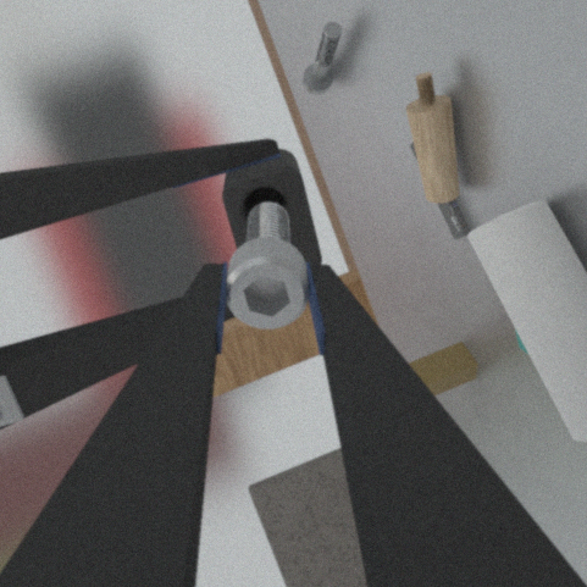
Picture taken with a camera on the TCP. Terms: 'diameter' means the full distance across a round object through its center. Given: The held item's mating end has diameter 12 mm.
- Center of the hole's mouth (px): x=265, y=209
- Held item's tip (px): x=268, y=220
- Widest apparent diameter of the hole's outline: 44 px
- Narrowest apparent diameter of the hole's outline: 42 px
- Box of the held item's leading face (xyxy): [248, 201, 288, 238]
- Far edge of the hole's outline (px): x=266, y=230
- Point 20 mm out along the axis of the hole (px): x=266, y=232
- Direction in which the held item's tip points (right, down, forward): [0.08, -0.40, 0.91]
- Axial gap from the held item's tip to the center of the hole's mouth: 5.3 mm
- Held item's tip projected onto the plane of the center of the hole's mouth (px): x=267, y=214
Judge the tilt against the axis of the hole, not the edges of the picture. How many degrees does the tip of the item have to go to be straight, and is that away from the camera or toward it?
4.3°, away from the camera
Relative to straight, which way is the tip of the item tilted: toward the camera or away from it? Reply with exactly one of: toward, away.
toward
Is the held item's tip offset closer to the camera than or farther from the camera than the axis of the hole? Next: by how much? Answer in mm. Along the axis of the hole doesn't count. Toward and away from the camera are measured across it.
Farther, 1.7 mm
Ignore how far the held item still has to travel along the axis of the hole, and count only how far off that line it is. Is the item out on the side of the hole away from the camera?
Yes
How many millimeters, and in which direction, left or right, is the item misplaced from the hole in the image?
0.7 mm, right
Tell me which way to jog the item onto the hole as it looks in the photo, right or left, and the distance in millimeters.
Left, 0.7 millimeters
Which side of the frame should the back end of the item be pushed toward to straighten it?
Right
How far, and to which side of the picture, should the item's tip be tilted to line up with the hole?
2.3° to the left
